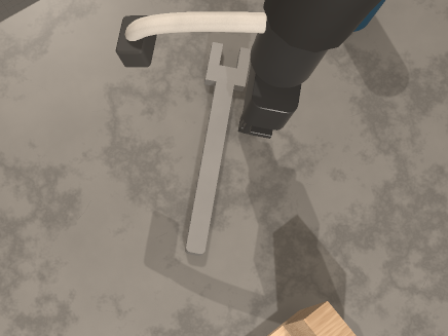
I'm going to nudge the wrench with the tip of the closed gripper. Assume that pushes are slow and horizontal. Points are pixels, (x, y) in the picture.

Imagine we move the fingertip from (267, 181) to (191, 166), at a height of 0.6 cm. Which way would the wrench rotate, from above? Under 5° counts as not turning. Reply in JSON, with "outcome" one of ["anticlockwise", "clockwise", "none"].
{"outcome": "clockwise"}
